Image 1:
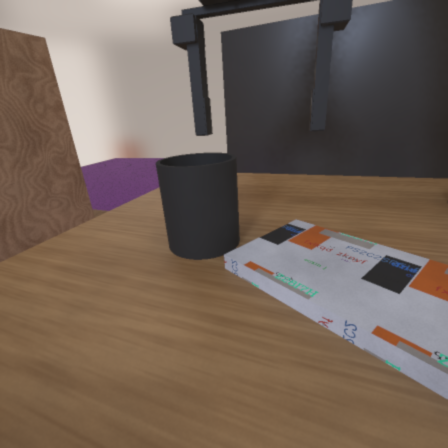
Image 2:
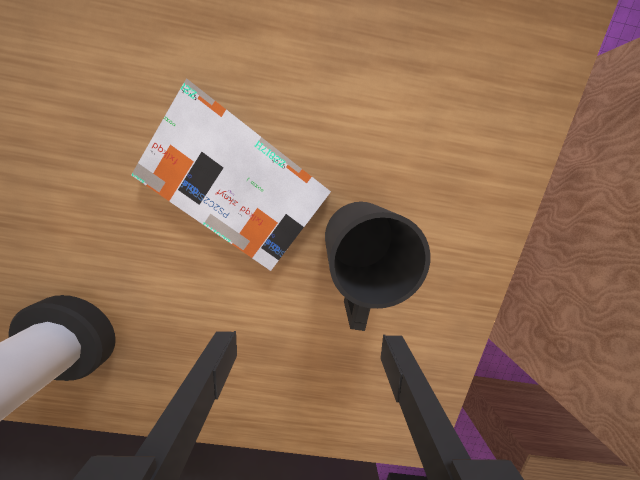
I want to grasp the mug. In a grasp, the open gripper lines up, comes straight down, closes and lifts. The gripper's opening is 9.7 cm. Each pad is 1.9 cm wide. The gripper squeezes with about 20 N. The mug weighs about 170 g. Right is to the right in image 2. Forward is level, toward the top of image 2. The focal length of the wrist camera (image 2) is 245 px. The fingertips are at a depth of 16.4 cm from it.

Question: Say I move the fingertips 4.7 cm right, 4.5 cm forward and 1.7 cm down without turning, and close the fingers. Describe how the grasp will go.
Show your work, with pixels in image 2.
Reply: Open fingertips: [308, 269] and [446, 273]
Their height above the table: 7.7 cm
Way in: clear.
The fingers overlap it by 0.3 cm from their tips.
Width at the pads: 6.8 cm
Once gripped, the pads press on it head-on.
Weight: about 170 g
Center of mass: [364, 252], 0.1 cm horizontally from the middle of where it's gripped
The pads can hold that.
Answer: It's held firmly, and lifts cleanly.
